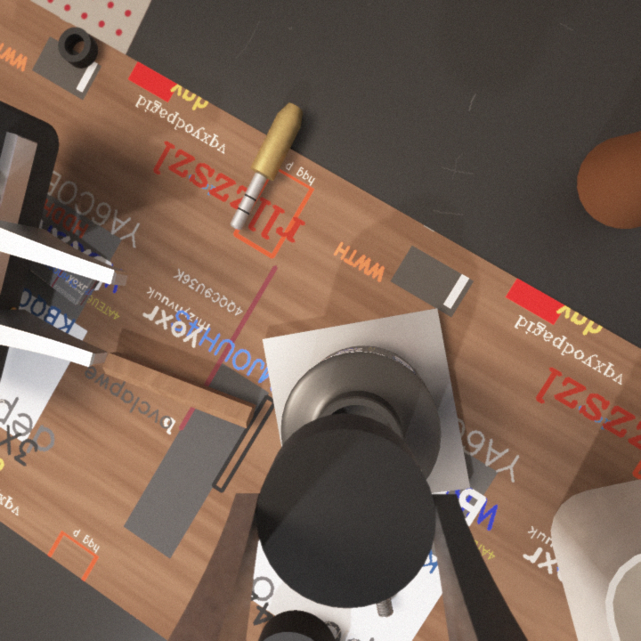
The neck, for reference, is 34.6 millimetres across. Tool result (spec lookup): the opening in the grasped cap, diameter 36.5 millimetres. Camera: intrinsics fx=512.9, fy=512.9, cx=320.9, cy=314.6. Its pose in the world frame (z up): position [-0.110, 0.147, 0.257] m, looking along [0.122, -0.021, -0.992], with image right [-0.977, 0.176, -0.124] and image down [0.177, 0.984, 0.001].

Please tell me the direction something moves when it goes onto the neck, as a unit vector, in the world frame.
[0.00, 0.00, -1.00]
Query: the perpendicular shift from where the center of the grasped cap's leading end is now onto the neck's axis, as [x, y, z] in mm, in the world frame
[0.2, 1.2, 0.0]
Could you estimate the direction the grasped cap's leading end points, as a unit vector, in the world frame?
[0.08, -0.01, -1.00]
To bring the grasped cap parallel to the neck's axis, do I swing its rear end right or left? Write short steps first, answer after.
Leading end at (345, 490)
10 mm back along its center line: (345, 504)
If it were straight, that would be at (342, 504)
The difference has a component of 3.4 px right
At about 4.1 px/mm, that's 3.4 / 4.1 = 0.8 mm
Its rear end leans asin(0.8 / 10) = 5° that way, so its leading end points left
Answer: Left
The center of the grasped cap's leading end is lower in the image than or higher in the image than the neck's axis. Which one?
Higher
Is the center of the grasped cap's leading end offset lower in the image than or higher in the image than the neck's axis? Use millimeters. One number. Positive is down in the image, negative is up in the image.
-1.2
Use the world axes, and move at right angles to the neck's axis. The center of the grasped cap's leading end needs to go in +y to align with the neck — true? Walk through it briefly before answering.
Move right ≈ 0.0 mm, along [-0.98, 0.18, 0.00]
Move down in the image ≈ 1.2 mm, along [0.18, 0.98, 0.00]
y: 0.0 × 0.18 + 1.2 × 0.98 = 1.2 mm
Answer: Yes
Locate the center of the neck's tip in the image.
(356, 443)
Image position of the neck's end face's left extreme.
(312, 441)
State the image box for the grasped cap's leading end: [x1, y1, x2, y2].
[268, 413, 422, 568]
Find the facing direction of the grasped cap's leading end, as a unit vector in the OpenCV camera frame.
[0.04, 0.00, 1.00]
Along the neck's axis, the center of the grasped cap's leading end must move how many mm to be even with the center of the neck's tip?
Unclear from nearly end-on: roughly 40 to 61 mm. A look from the side would settle it.
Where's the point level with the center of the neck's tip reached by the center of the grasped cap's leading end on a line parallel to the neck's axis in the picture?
(356, 439)
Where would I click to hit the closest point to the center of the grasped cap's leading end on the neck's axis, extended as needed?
(345, 495)
